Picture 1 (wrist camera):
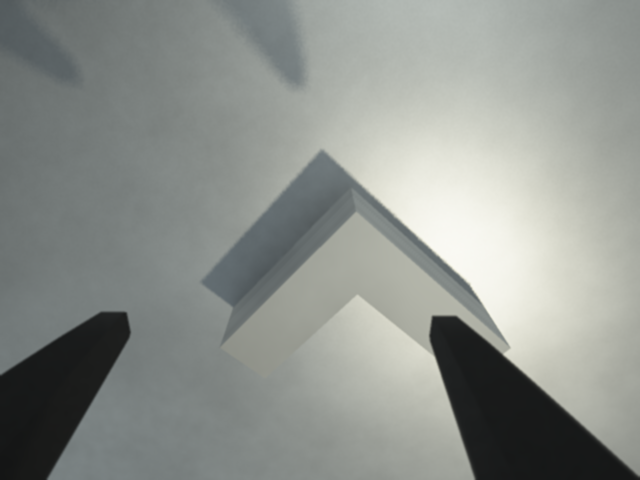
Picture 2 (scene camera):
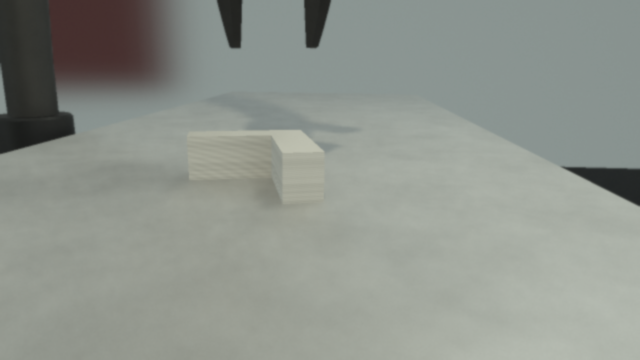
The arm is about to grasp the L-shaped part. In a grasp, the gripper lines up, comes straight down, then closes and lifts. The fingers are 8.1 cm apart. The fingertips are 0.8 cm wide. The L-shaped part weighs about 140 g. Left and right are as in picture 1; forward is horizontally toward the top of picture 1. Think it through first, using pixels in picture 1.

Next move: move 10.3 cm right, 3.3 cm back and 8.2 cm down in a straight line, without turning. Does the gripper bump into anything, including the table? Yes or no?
Path of the gripper's tip: (279, 323) to (514, 279)
Height above the table: 10.1 cm to 1.9 cm
After 11.0 cm, a finger hits the L-shaped part at (394, 290).
Answer: Yes
